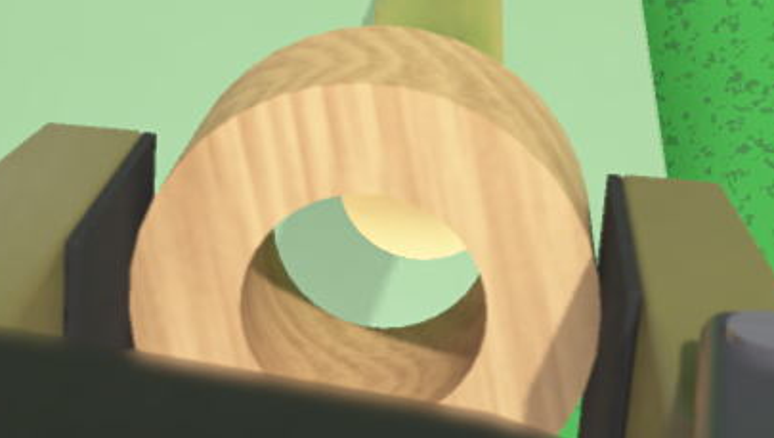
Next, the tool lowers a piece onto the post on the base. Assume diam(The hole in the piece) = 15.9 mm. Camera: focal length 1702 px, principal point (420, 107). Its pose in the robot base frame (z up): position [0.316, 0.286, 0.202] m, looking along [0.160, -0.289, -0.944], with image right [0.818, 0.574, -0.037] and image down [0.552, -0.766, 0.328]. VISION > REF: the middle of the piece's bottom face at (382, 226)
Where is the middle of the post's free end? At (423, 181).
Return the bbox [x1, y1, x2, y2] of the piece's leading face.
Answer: [177, 24, 589, 415]
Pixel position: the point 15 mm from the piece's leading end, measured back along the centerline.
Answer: (364, 306)
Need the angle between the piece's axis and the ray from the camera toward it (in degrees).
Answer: 21°
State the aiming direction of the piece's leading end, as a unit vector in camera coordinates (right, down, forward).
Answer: [0.05, -0.28, 0.96]
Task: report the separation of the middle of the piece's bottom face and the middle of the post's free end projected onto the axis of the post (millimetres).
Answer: 11 mm
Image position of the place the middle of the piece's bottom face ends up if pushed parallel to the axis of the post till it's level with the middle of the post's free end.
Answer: (390, 171)
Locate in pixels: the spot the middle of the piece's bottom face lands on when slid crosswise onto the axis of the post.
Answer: (417, 238)
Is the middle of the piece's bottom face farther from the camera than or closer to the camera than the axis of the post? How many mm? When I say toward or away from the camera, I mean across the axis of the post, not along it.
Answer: closer, 1 mm
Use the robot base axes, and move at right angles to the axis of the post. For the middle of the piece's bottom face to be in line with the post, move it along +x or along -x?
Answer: +x
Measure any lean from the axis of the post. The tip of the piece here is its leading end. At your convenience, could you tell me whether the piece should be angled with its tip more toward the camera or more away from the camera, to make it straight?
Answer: Toward
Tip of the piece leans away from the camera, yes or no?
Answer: Yes
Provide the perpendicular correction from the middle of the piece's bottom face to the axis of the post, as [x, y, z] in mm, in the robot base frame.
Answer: [2.6, 0.8, 0.0]
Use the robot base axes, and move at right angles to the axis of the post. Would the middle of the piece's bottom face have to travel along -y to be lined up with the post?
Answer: no
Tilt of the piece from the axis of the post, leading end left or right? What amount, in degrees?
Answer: right, 1°
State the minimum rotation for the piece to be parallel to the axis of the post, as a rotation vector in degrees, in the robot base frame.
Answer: [2, 3, 0]
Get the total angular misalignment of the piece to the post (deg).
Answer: 3°
